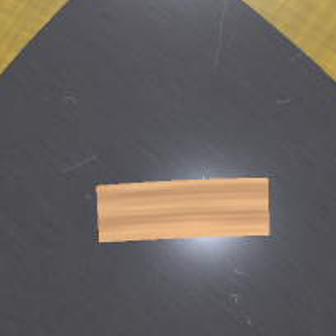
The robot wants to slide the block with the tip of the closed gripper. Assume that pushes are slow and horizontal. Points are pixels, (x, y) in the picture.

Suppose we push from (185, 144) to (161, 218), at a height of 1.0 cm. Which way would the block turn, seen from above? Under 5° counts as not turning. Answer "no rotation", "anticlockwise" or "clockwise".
anticlockwise
